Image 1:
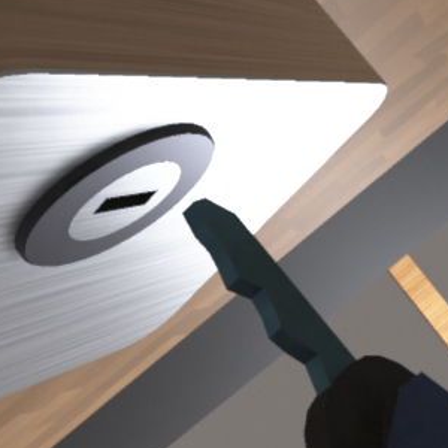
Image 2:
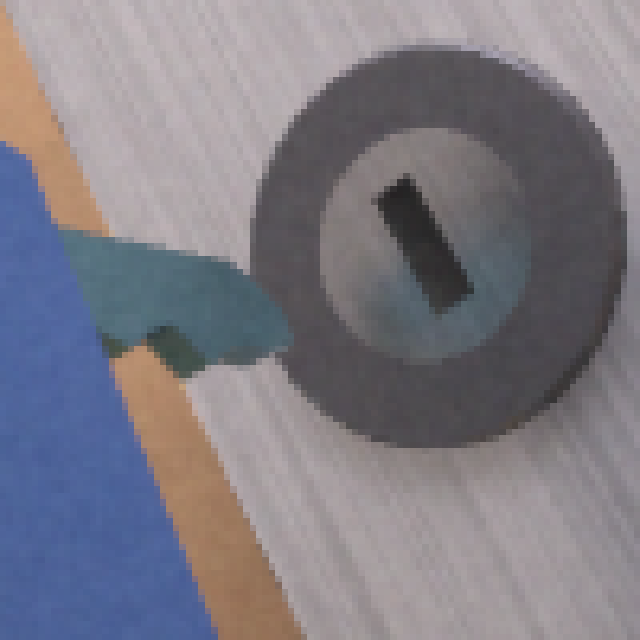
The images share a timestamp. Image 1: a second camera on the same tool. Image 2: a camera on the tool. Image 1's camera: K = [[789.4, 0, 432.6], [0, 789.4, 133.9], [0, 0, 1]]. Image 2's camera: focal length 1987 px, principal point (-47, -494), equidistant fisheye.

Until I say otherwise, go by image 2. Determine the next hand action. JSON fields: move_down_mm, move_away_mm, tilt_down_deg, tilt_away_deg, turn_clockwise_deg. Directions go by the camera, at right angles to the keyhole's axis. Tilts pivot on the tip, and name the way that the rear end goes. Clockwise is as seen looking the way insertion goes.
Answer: {"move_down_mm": -4.9, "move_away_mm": -5.8, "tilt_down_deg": 5, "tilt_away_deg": -2, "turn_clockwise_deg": 0}
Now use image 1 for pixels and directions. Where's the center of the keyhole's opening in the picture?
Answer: (126, 201)
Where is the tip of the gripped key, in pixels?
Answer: (193, 205)
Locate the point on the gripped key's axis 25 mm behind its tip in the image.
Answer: (346, 392)
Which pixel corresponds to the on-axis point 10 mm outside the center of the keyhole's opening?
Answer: (177, 272)
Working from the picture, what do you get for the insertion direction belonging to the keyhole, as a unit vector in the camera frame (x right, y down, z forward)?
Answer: [-0.63, -0.75, 0.21]
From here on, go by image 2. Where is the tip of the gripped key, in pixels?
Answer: (273, 332)
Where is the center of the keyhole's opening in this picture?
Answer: (423, 244)
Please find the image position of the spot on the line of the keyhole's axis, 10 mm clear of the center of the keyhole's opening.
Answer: (339, 242)
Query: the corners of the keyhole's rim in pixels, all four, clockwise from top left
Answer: (372, 198), (409, 172), (476, 292), (437, 318)
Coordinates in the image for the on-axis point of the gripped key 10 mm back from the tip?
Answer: (167, 316)
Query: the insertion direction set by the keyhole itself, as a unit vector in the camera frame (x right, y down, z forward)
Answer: [0.63, 0.32, 0.71]
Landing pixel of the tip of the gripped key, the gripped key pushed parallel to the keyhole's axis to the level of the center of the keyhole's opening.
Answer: (330, 330)
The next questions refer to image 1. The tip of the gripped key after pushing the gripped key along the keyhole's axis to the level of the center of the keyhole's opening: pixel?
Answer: (158, 157)
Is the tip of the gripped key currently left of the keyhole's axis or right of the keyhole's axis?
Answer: right
